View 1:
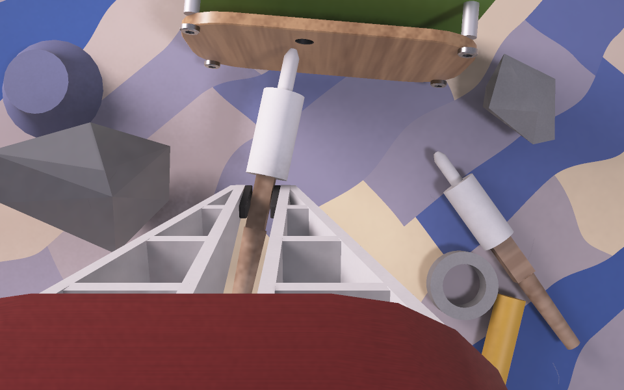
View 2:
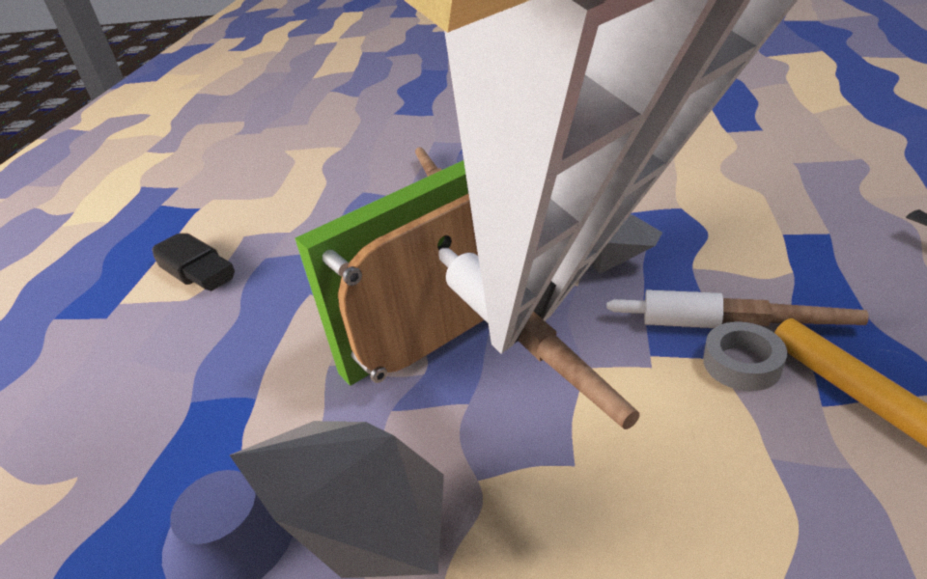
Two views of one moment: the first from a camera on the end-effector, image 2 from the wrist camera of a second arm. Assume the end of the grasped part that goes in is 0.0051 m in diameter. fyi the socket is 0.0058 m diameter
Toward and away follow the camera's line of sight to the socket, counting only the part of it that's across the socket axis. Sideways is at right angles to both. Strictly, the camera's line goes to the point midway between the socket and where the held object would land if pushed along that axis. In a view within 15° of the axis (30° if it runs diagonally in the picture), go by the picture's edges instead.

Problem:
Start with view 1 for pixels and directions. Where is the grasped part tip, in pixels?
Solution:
(293, 49)
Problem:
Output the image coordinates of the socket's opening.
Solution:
(304, 41)
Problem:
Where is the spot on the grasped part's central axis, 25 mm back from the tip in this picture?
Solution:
(277, 122)
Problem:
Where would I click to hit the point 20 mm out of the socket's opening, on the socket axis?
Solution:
(299, 101)
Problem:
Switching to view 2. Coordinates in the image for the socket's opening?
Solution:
(444, 243)
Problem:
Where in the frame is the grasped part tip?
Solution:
(441, 251)
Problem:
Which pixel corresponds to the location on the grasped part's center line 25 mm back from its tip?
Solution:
(480, 285)
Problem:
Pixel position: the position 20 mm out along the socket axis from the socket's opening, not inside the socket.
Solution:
(480, 266)
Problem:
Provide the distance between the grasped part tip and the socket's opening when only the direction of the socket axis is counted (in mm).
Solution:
2.8
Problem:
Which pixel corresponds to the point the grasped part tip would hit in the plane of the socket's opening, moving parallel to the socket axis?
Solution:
(437, 248)
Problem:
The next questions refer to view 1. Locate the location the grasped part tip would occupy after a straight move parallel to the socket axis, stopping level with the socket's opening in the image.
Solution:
(294, 41)
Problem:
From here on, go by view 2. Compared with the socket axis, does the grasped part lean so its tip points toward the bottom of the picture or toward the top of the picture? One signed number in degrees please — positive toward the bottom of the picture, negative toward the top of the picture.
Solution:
-5
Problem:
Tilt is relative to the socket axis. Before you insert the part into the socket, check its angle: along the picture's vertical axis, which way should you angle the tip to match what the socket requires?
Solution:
Down
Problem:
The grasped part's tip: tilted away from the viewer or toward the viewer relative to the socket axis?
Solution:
Away
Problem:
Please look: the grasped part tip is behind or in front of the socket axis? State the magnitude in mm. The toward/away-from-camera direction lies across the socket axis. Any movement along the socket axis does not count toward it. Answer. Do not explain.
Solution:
1.8 mm in front
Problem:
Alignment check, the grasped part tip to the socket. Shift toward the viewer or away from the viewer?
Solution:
Away
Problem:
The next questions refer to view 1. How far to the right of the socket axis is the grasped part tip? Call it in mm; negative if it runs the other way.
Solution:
-3.4
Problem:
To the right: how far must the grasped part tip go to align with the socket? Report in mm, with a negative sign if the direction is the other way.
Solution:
3.4
